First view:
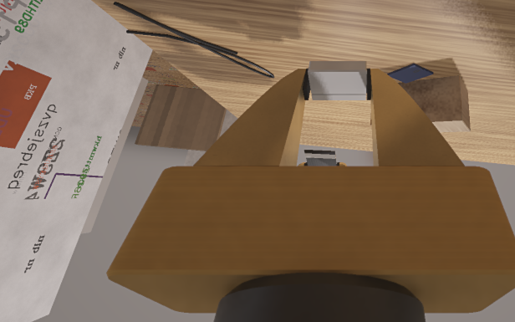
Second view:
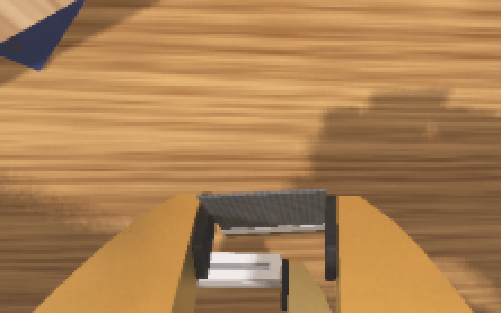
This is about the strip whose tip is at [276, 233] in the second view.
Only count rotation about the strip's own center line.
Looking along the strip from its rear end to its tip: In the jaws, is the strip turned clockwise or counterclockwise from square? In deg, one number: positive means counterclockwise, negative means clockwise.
3
